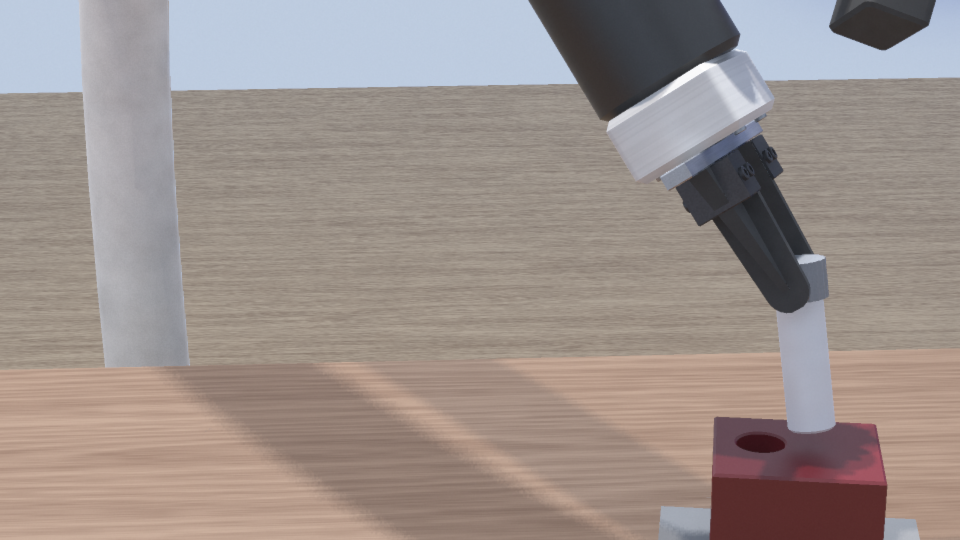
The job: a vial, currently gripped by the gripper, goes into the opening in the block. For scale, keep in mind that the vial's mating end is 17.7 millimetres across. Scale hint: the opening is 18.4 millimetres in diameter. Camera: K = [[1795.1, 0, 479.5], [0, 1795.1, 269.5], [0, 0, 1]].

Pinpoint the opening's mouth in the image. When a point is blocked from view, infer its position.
(760, 442)

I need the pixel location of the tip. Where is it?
(811, 428)

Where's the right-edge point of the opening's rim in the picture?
(785, 443)

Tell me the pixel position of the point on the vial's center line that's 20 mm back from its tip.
(806, 376)

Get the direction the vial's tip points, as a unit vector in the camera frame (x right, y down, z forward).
[0.12, 0.98, 0.15]

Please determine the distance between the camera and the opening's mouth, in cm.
69.6 cm

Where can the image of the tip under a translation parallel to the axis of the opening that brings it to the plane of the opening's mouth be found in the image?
(810, 448)

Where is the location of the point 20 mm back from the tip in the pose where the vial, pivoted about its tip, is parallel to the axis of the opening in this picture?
(814, 378)

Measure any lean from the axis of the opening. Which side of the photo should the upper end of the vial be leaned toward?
The right.

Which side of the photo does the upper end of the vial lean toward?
The left.

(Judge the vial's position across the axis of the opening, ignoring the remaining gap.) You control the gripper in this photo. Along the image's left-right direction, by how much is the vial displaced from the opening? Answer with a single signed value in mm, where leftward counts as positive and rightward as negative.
-19 mm

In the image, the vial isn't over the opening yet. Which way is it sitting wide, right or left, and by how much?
Right, 19 mm

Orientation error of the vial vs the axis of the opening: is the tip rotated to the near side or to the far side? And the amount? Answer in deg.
8° to the near side

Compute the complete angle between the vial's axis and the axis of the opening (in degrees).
12
